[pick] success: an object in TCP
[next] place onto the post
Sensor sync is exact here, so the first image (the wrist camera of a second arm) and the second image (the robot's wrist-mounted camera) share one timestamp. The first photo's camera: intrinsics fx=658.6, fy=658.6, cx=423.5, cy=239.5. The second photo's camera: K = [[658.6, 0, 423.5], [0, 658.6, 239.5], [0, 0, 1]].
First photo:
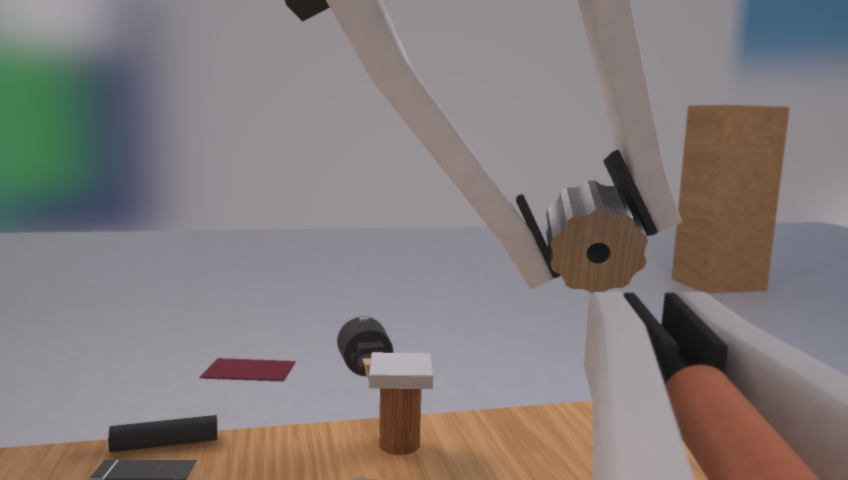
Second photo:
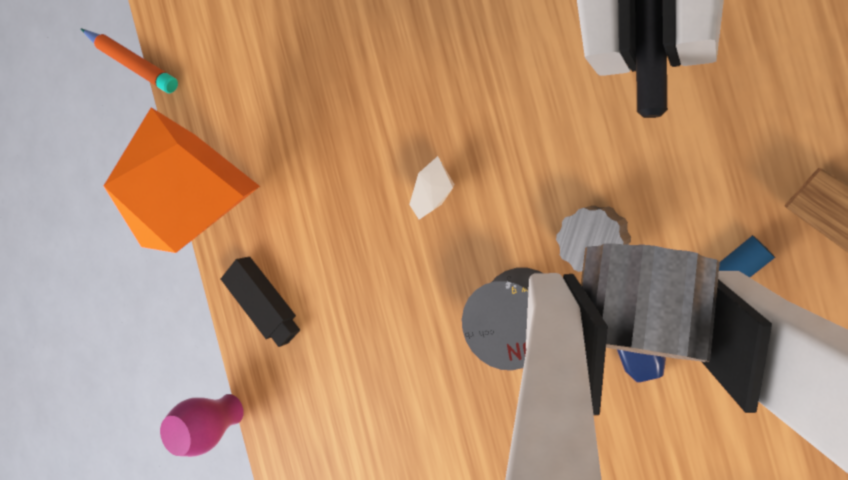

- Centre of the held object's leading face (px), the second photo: (650, 257)
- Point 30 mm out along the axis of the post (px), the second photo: (654, 252)
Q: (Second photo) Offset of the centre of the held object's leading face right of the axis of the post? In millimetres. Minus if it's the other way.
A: -0.8
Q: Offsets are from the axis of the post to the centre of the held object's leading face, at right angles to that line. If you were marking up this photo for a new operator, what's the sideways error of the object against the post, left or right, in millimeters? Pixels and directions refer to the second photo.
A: Left, 0.8 mm
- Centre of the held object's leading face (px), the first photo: (598, 253)
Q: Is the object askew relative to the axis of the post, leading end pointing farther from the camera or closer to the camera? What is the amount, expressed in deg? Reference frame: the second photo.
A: 11° farther
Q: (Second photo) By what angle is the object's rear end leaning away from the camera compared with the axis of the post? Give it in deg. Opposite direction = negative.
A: -11
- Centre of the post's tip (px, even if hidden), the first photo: (628, 308)
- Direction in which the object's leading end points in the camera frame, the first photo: [-0.10, 0.47, -0.88]
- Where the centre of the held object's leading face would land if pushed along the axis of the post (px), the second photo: (648, 113)
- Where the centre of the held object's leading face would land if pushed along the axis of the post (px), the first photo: (631, 292)
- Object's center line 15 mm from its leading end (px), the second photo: (642, 326)
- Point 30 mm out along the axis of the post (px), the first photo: (596, 267)
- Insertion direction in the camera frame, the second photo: [-0.01, -1.00, 0.01]
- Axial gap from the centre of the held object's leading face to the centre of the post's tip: 31.0 mm
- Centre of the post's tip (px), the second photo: (652, 116)
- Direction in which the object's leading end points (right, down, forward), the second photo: [0.16, -0.98, 0.15]
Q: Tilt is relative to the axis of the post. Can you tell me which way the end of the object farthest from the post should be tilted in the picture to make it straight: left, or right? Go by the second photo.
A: Right
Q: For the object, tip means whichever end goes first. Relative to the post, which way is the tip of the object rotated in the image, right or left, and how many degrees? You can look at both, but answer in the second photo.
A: Right, 7 degrees
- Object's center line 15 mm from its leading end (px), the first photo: (591, 229)
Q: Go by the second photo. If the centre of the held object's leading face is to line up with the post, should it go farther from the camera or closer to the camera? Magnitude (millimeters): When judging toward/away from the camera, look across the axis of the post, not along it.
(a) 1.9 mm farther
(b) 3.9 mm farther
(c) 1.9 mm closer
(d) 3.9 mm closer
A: b
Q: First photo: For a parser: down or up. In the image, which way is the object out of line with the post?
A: up
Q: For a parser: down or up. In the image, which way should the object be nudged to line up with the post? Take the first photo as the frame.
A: down
